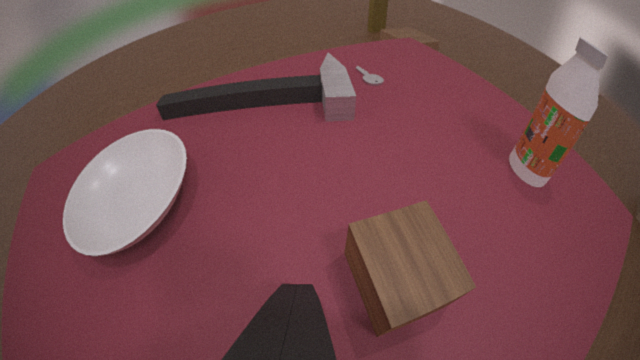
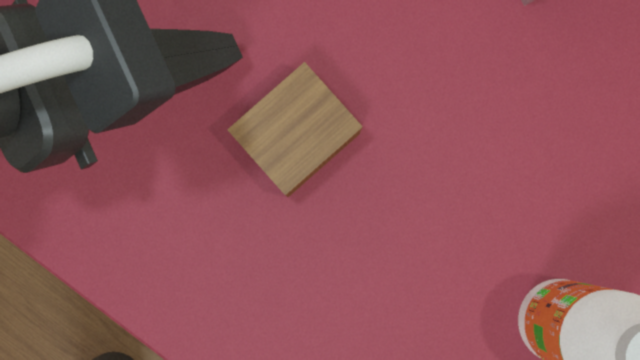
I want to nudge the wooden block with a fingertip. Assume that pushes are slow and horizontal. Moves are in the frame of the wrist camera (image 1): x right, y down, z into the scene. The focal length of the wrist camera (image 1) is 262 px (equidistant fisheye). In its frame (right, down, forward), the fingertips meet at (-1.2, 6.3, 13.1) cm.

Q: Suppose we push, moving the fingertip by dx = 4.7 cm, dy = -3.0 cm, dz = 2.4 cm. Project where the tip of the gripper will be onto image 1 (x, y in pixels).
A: (378, 233)

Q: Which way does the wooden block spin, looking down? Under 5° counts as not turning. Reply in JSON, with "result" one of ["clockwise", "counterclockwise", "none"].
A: {"result": "clockwise"}

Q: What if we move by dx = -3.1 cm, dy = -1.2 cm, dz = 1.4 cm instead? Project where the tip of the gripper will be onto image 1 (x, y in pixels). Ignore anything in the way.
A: (247, 266)

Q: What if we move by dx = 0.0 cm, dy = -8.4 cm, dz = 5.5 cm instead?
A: (303, 149)

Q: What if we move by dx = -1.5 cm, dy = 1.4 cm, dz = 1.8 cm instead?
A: (276, 304)
